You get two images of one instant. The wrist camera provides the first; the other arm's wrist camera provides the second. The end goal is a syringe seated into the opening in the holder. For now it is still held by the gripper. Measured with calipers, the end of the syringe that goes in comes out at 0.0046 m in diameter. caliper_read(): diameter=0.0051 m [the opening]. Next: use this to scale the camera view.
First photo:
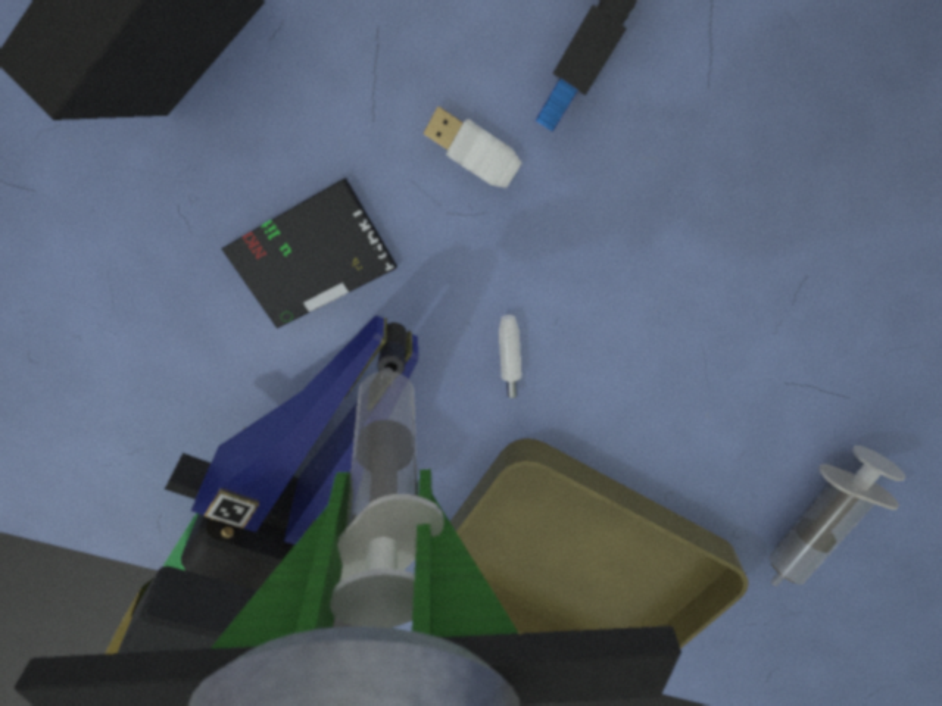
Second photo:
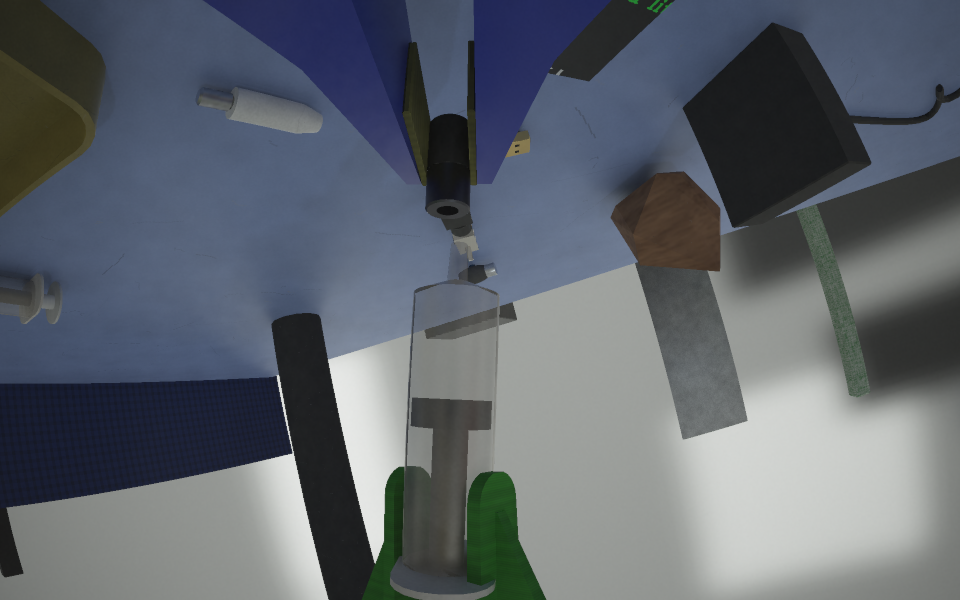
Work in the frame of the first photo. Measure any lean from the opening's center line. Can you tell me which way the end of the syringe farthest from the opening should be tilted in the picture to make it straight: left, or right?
Left
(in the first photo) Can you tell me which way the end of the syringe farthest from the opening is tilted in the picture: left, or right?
Right
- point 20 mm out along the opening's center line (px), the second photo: [445, 295]
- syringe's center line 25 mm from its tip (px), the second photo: [453, 354]
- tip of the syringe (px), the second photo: [459, 244]
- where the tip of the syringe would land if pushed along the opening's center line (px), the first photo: [388, 359]
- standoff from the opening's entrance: 7.3 mm
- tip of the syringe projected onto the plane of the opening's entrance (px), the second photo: [459, 215]
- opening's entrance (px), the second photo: [447, 210]
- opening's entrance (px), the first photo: [391, 367]
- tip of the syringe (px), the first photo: [387, 371]
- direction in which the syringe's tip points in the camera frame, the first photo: [-0.12, -0.57, 0.81]
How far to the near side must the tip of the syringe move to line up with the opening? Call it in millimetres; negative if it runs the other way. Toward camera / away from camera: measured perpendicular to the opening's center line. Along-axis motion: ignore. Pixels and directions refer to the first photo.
-3.5
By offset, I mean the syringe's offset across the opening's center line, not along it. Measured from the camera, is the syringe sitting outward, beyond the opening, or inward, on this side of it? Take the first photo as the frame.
Inward
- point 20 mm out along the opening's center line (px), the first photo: [387, 402]
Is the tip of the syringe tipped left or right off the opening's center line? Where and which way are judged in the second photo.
right
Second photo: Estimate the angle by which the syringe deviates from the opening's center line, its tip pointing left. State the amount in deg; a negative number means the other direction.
-2
